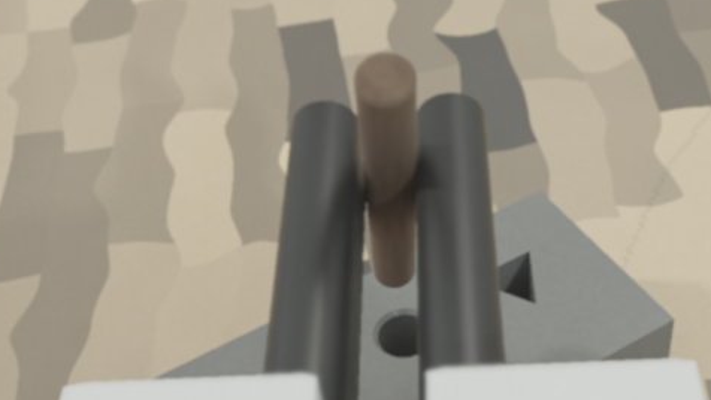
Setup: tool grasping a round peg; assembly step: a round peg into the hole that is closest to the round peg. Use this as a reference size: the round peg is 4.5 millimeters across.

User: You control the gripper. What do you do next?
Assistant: Tilt the round peg's top 24 degrees farther from the camera, pivoting on its bottom. Shift the round peg 1 mm farther from the camera. Then guide it straight in.
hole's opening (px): [404, 332]
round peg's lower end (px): [394, 268]
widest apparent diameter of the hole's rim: 55 px
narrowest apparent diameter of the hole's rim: 43 px
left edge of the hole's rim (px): [377, 336]
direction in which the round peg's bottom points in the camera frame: [0.04, 0.40, 0.92]
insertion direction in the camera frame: [0.10, 0.73, 0.68]
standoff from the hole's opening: 12 mm
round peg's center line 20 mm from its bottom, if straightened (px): [376, 127]
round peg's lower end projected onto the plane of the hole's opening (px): [403, 341]
